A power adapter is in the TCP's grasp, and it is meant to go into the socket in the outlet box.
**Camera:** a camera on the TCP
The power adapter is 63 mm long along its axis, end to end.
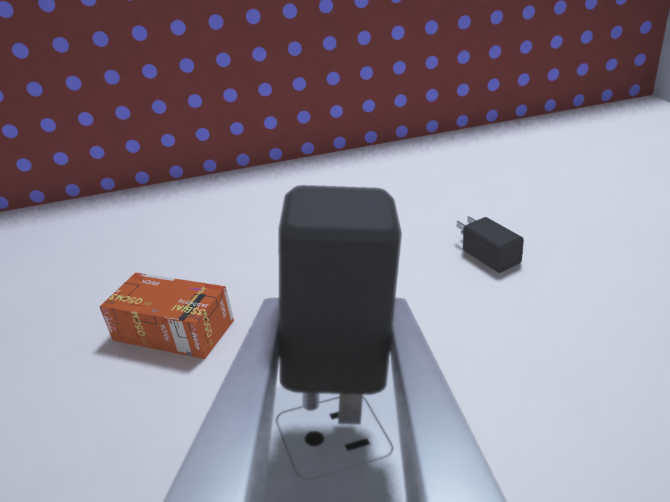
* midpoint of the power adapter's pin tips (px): x=331, y=406
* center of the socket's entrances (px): x=333, y=433
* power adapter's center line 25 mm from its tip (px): x=334, y=336
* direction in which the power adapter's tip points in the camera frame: [-0.04, 0.88, 0.47]
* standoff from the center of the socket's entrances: 10 mm
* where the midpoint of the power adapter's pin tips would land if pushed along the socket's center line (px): x=330, y=430
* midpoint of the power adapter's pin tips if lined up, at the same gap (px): x=333, y=409
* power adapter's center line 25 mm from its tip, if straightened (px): x=332, y=338
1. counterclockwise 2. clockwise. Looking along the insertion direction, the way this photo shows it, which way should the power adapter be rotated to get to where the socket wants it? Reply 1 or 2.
1
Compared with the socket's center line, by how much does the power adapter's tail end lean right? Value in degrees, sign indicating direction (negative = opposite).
1
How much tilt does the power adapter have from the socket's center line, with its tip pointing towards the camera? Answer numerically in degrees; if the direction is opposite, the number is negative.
3
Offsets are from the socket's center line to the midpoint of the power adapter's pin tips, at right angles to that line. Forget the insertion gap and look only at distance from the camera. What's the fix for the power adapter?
Move it toward the camera.
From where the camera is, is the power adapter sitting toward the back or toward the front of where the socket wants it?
back
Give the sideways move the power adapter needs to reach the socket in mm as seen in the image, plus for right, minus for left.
+1 mm
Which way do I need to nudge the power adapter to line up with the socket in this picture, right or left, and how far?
Right, 1 mm
